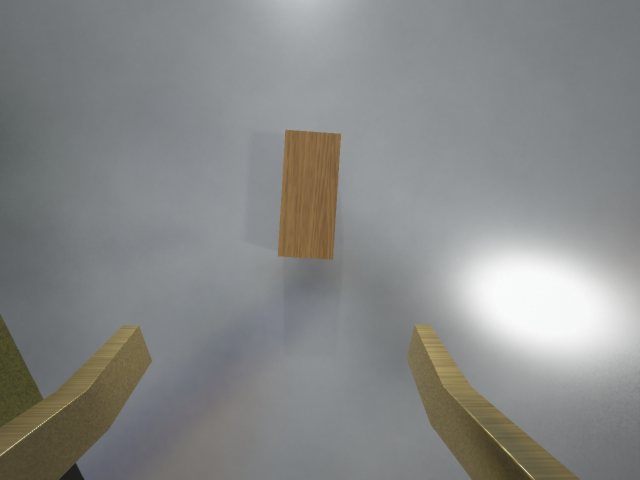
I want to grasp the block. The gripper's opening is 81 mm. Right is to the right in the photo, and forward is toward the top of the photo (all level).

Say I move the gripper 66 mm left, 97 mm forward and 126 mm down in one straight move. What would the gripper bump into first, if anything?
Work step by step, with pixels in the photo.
Path of the gripper's tip: (279, 343) to (212, 149)
Height above the table: 124 mm to -2 mm
After 124 mm, a finger hits the block at (286, 188).
Answer: The block
